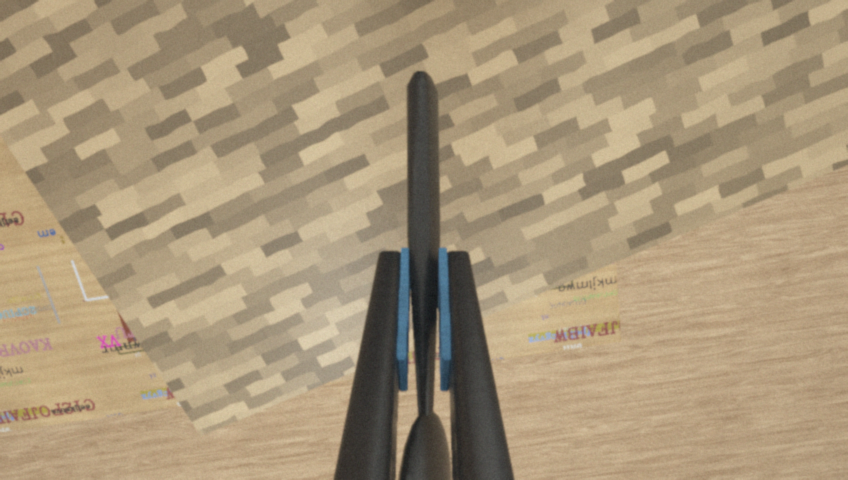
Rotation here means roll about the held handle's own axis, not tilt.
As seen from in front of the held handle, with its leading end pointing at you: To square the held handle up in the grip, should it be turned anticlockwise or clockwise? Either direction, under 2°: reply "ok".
anticlockwise

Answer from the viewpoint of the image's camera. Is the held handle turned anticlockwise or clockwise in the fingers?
anticlockwise
